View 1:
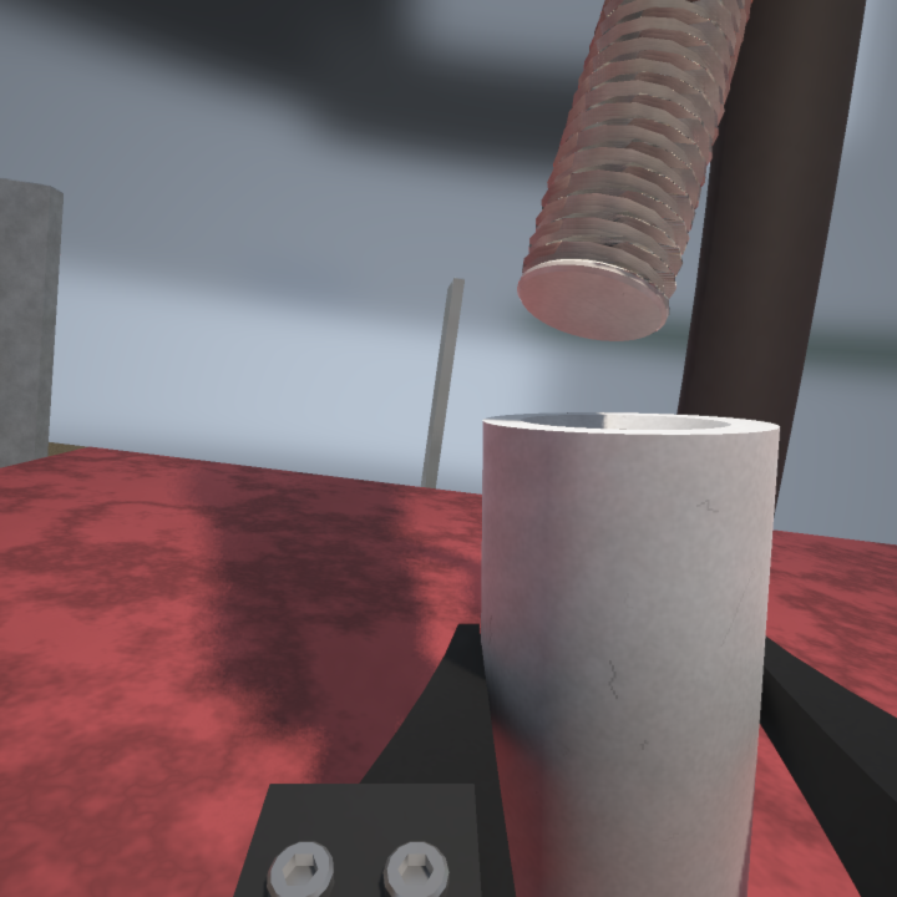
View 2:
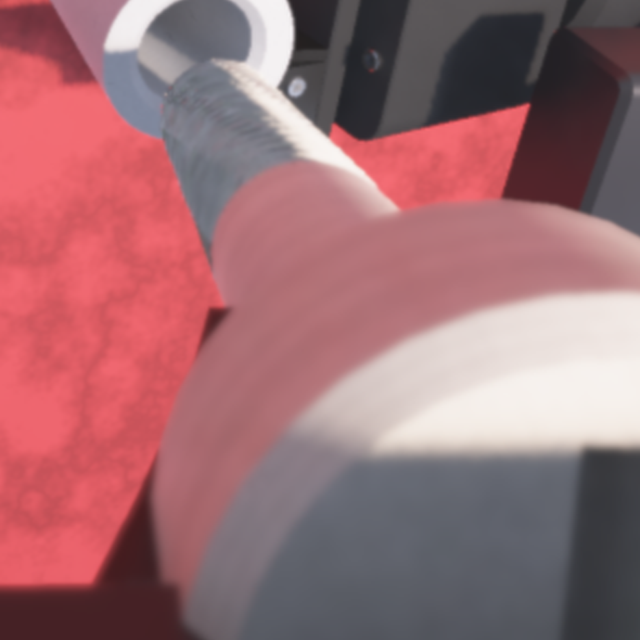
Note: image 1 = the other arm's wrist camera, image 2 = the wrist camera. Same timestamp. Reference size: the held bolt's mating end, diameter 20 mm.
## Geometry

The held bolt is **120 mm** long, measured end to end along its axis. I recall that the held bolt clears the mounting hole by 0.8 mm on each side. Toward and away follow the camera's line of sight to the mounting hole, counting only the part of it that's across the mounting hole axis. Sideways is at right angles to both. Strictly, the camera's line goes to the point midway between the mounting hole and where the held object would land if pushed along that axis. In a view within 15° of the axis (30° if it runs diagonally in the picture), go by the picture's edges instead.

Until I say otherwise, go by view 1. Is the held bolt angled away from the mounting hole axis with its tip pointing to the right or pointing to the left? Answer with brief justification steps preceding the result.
Tip at [588, 309]
30 mm back along its center line: [645, 111]
If it were straight, that would be at [595, 59]
The difference has a component of 53.0 px to the right
At about 8.16 px/mm, that's 53.0 / 8.16 = 6.5 mm
Its back end leans asin(6.5 / 30) = 13° that way, so its tip points to the left
Answer: Left
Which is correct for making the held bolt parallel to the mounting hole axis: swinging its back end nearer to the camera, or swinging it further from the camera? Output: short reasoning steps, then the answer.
If it were straight, the held bolt would be seen about 96° from end-on
It's seen about 116° from end-on
Its back end leans 116 - 96 = 20° further from the camera, so its tip points nearer to the camera
Answer: Nearer
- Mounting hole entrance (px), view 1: [620, 420]
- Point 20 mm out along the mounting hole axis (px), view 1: [626, 260]
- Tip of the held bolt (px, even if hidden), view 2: [218, 117]
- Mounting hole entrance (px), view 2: [199, 54]
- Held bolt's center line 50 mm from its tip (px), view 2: [282, 215]
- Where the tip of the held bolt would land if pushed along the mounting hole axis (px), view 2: [187, 75]
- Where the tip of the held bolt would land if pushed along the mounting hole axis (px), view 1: [584, 420]
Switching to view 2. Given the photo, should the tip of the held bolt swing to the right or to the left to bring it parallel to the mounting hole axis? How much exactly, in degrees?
Left, 1°
